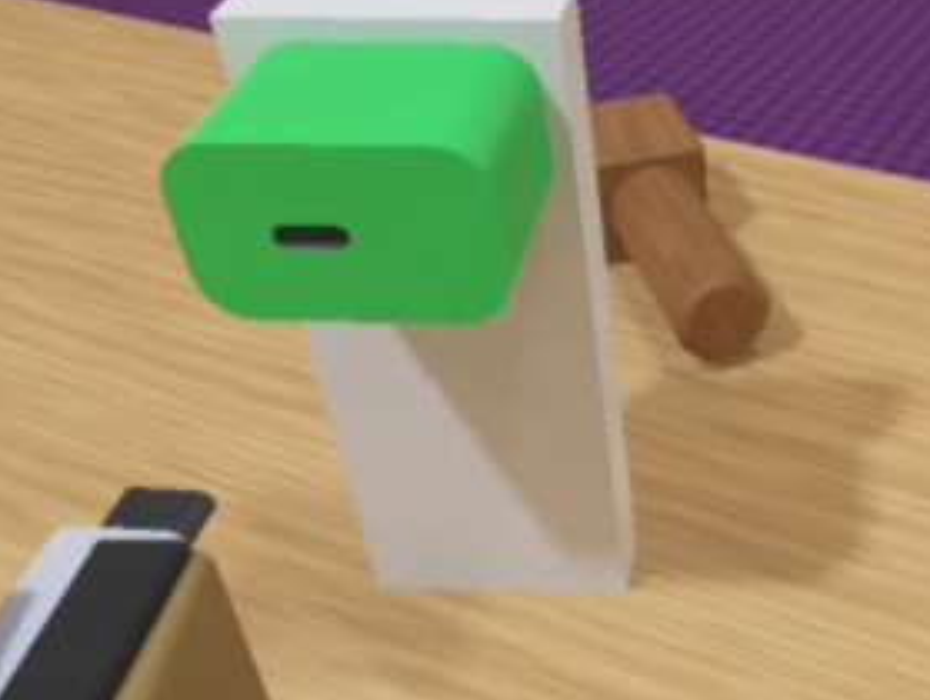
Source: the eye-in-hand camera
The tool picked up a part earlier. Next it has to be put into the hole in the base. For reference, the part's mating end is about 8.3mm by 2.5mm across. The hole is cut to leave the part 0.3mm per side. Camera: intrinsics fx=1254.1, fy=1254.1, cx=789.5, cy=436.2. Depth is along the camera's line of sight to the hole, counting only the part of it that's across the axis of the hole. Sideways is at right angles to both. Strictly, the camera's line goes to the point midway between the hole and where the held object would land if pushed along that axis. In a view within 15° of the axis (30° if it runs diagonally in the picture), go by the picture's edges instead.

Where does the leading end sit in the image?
[171, 496]
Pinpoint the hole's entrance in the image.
[311, 237]
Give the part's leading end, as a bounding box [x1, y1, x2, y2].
[125, 484, 218, 509]
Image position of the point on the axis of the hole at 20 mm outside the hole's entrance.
[245, 340]
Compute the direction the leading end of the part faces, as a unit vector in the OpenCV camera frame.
[0.09, -0.66, 0.75]
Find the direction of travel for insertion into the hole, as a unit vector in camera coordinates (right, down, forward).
[0.03, -0.63, 0.77]
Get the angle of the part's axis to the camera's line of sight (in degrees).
52.9°
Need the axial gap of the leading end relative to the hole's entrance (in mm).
40 mm
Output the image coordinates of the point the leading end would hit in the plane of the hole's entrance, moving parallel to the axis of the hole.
[317, 259]
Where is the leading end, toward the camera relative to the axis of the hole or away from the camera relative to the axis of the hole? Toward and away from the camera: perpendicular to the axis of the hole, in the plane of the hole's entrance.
away
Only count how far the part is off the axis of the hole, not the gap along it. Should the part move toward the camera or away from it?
toward
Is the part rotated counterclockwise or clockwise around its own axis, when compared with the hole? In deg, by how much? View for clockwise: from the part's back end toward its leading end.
0.0°
